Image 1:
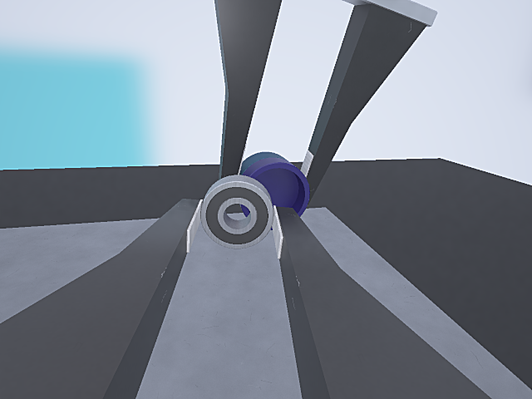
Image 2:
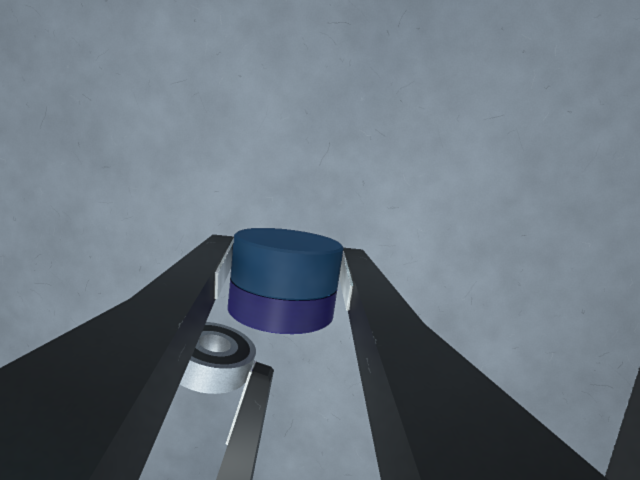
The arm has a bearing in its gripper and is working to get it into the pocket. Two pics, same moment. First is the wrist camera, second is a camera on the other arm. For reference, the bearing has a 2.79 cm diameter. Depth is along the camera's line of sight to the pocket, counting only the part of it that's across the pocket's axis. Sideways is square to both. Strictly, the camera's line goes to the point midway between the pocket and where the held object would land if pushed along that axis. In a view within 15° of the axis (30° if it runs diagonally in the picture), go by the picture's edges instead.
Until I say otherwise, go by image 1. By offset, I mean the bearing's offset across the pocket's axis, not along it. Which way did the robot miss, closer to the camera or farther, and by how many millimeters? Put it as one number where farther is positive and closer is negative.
-11.9 mm
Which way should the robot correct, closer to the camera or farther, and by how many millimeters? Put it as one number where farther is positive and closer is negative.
+11.9 mm
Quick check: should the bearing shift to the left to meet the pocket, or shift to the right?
It should shift to the right.
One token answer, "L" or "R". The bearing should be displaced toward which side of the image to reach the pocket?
R
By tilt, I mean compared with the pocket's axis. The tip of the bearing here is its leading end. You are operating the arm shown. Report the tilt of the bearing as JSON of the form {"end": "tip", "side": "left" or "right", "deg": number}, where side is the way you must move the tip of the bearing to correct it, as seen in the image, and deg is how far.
{"end": "tip", "side": "left", "deg": 9}
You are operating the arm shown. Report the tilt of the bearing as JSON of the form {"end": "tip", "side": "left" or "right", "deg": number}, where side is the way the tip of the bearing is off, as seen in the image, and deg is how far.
{"end": "tip", "side": "right", "deg": 9}
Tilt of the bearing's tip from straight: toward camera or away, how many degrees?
Away, 7°
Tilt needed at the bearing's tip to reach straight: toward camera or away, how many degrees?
Toward, 7°
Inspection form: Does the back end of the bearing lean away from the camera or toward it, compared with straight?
The back end leans 7° toward the camera.
